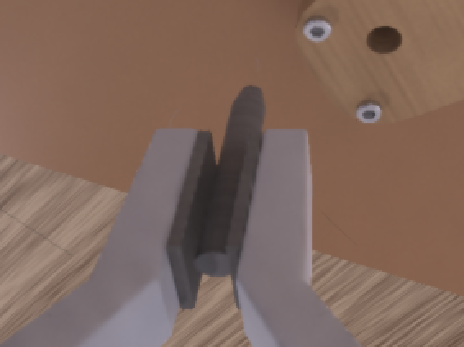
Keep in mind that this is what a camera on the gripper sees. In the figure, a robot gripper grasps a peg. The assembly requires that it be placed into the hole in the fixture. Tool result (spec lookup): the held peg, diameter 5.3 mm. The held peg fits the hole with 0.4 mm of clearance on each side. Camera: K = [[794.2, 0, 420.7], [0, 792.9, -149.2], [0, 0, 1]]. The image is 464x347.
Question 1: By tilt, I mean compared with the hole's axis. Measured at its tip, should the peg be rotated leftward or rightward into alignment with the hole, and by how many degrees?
Leftward, 3°
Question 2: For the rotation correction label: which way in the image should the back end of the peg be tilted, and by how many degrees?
Right, 3°
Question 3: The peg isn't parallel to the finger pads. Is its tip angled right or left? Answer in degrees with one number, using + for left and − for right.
0
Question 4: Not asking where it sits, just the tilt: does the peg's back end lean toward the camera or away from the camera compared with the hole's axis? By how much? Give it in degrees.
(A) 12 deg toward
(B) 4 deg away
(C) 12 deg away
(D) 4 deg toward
B
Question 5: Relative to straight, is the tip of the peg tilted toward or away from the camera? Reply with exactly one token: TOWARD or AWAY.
TOWARD
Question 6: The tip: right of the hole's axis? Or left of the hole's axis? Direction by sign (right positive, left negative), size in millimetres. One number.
-21.1
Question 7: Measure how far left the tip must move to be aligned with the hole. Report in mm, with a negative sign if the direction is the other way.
-21.1
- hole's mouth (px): (384, 40)
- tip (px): (251, 93)
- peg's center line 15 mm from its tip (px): (234, 175)
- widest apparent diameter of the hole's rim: 36 px
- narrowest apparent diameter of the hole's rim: 28 px
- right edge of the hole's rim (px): (402, 40)
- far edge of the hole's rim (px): (382, 53)
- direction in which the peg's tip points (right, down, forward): [-0.02, -0.52, 0.86]
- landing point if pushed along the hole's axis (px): (260, 41)
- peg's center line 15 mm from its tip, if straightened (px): (239, 171)
